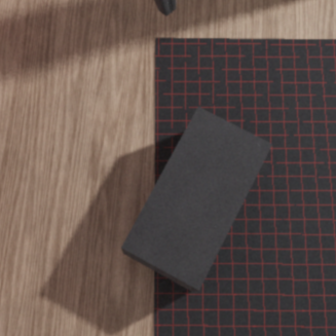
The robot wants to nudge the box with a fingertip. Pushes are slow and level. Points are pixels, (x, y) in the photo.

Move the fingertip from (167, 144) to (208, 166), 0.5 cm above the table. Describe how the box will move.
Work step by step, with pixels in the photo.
In the photo, it goes mostly right.
The center of mass is at (194, 201). Projected to the push's height, it's at (192, 206).
The push's line passes above the center of mass.
Pushing right, above the center of mass, turns it clockwise.
Answer: It slides, and turns clockwise by about 20° (seen from above).
